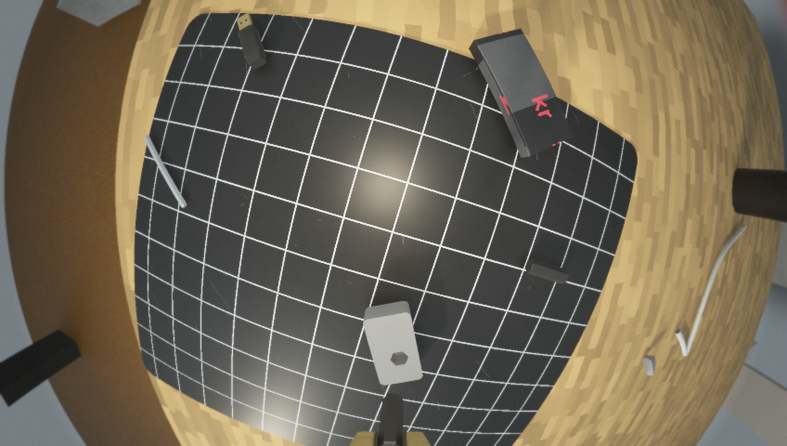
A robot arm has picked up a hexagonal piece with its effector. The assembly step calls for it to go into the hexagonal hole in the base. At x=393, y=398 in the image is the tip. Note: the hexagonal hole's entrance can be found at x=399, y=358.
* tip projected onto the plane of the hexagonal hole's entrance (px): x=391, y=360

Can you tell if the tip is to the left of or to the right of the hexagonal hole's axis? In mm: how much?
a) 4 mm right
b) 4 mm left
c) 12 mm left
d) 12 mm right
b

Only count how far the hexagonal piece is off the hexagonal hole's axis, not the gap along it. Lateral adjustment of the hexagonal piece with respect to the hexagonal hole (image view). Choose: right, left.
Right

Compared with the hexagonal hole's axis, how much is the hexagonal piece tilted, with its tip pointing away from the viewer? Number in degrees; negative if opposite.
-1

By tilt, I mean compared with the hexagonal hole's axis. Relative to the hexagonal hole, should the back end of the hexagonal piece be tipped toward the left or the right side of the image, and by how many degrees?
Toward the right side, 4 degrees

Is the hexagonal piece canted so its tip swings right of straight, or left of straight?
Right
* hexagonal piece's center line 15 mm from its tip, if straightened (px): x=393, y=421
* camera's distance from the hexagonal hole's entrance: 16.7 cm
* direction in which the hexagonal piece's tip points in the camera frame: [0.04, -0.16, 0.99]
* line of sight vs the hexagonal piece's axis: 45 deg

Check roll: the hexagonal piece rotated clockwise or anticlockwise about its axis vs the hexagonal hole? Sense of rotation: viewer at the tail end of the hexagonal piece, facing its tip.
clockwise
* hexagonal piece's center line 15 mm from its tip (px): x=391, y=421
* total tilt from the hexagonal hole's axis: 4 deg
